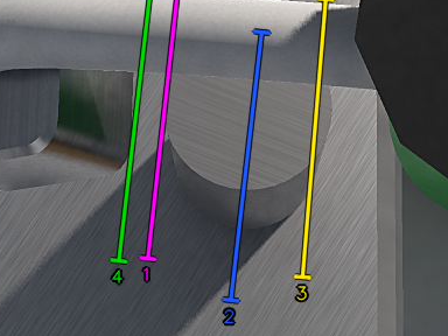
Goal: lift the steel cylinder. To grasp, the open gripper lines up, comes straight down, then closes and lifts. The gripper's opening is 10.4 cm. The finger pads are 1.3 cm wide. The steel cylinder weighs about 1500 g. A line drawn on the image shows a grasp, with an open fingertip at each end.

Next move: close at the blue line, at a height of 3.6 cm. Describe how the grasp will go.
It's held firmly, and lifts cleanly.
